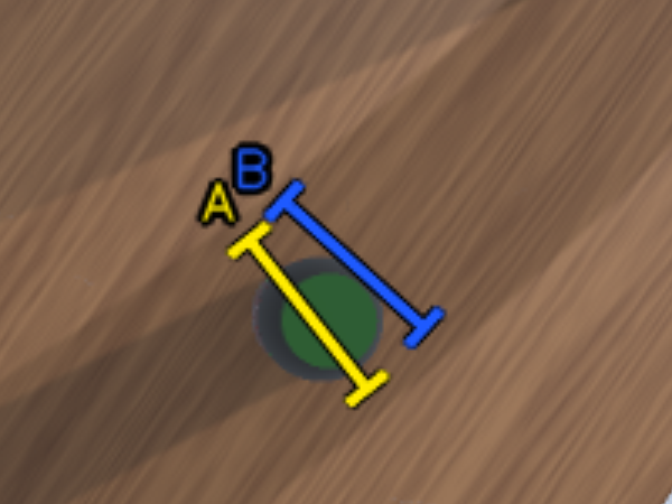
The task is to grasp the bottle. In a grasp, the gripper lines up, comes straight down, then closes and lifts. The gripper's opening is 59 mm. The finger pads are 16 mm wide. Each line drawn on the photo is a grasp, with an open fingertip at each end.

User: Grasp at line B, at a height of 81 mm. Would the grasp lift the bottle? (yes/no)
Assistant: no
